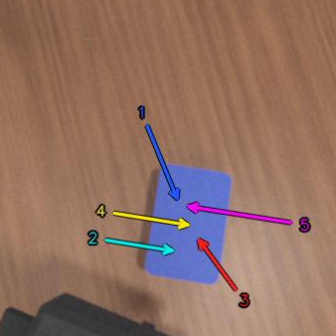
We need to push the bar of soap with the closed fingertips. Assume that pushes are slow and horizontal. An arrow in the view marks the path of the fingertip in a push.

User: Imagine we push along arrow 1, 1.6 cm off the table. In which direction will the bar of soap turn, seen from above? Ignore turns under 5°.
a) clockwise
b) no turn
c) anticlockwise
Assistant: b
